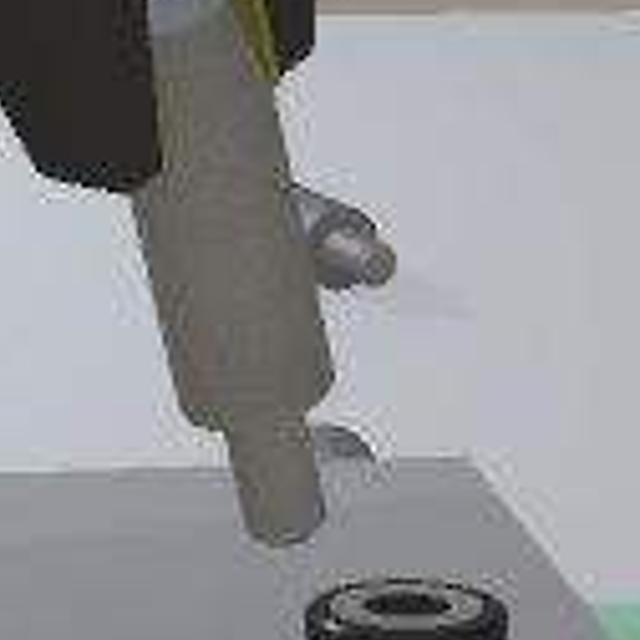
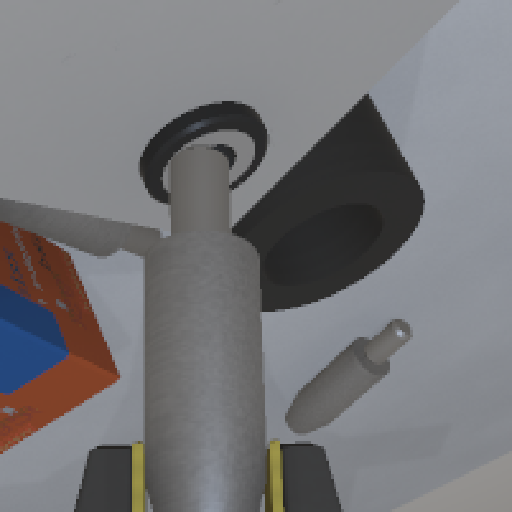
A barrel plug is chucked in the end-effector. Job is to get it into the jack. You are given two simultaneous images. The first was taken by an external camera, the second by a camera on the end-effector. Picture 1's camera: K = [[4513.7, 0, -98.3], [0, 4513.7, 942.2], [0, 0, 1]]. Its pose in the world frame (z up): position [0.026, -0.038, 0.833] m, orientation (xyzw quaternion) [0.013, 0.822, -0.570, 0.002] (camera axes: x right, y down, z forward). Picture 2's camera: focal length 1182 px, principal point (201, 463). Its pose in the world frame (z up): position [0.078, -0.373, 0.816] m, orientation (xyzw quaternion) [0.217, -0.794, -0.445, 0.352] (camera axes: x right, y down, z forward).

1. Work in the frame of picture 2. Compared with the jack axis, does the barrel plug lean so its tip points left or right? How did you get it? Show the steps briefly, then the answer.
Tip at (199, 157)
30 mm back along its center line: (205, 459)
If it were straight, that would be at (330, 432)
The difference has a component of 123.8 px left
At about 12.0 px/mm, that's 123.8 / 12.0 = 10.3 mm
Its rear end leans asin(10.3 / 30) = 20° that way, so its tip points right
Answer: Right

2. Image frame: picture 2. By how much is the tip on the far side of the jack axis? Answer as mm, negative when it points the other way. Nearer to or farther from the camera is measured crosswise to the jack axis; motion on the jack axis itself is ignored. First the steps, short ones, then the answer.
Picture 2: tip at (199, 157), jack at (208, 165)
Picture 1: tip at (288, 530), jack at (406, 606)
Let g be the gap along the axis, d the offset away from picture 2's camera, and s the offset to the right in picture 2
s ≈ -0.5 mm
In picture 2 it looks -1.0 mm out along the axis: 0.83 g + 0.55 d = -1.0
In picture 1 it looks -7.9 mm across the axis (right is positive): 0.93 d + 0.38 s = -7.9
Solving: g = 4.3 mm, d = -8.3 mm
Answer: -8.3
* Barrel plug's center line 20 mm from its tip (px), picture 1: (229, 269)
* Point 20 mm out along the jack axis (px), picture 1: (413, 306)
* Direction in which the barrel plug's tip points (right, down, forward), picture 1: [0.24, 0.78, 0.58]
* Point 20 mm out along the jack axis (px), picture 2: (287, 328)
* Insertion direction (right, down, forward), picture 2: [-0.37, -0.86, 0.36]
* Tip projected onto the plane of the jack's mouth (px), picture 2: (182, 122)
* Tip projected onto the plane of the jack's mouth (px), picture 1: (287, 593)

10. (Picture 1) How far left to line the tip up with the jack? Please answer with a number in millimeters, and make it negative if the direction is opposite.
-7.8

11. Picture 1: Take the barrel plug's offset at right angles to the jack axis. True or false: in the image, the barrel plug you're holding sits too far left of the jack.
True
